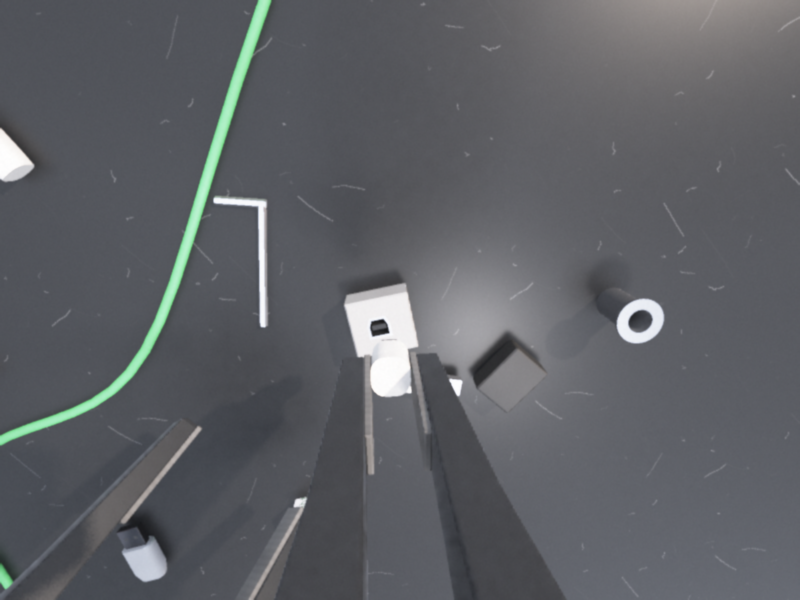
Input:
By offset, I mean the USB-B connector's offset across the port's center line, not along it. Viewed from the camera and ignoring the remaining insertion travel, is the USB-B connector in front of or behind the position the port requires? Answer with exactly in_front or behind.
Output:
in_front
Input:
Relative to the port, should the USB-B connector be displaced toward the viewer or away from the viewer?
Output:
Away from the viewer
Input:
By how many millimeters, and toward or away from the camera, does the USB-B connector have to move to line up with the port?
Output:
7 mm away from the camera.
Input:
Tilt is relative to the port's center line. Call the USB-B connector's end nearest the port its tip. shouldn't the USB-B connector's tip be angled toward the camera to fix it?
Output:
yes
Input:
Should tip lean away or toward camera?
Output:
toward
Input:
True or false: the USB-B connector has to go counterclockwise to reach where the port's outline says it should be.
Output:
True.
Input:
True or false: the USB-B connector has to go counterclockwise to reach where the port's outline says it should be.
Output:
True.
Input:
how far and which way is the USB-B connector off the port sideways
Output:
4 mm right
